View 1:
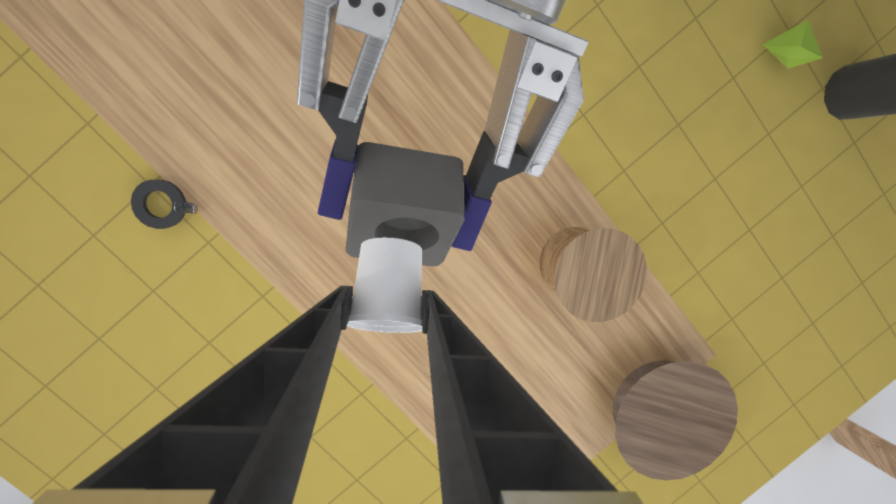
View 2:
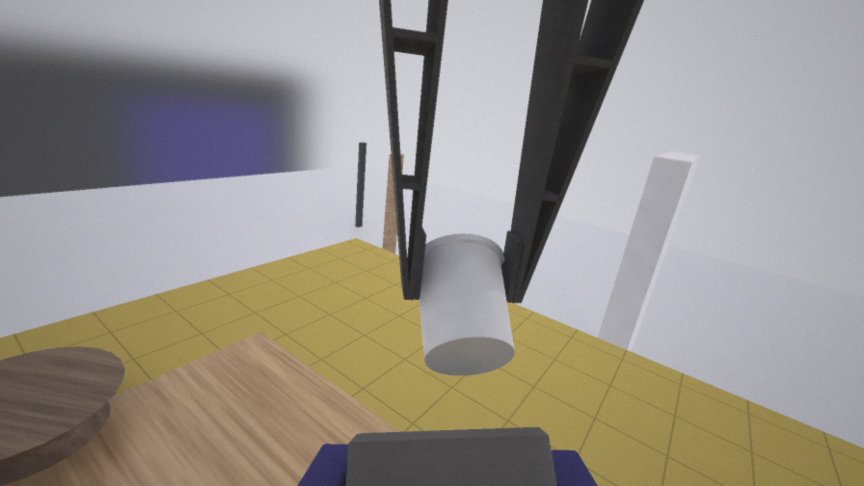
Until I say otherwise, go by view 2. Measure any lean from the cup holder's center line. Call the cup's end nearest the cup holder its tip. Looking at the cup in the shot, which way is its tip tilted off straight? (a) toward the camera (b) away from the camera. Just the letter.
a
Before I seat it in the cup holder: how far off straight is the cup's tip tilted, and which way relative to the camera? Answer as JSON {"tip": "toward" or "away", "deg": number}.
{"tip": "toward", "deg": 12}
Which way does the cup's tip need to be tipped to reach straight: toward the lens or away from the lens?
Away from the lens, by 12°.
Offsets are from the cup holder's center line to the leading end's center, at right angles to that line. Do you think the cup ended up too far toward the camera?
Yes
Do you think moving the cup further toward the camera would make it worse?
Yes
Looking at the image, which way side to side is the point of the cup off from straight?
Right
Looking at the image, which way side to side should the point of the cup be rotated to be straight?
Left
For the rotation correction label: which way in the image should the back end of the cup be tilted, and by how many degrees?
Right, 2°
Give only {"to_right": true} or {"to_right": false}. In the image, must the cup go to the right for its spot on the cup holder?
{"to_right": false}
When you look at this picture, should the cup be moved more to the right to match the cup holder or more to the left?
left
